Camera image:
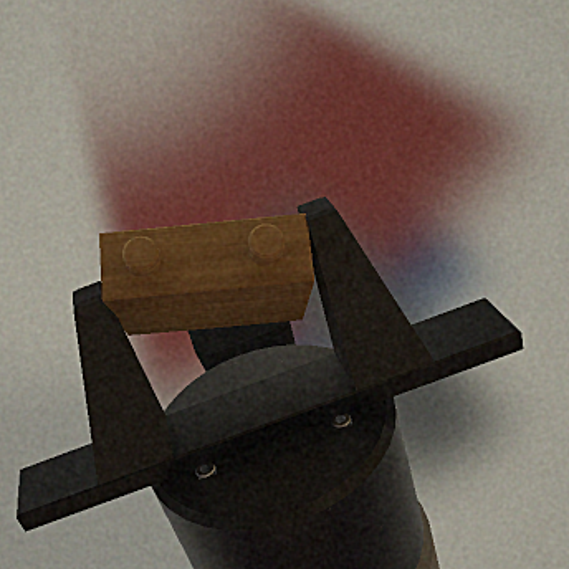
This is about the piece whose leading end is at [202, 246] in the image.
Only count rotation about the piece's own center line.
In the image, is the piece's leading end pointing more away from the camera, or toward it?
toward
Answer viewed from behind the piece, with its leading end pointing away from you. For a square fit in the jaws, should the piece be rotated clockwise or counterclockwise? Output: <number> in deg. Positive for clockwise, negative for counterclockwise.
15
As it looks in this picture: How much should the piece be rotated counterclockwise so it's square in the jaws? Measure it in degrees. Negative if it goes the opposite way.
15
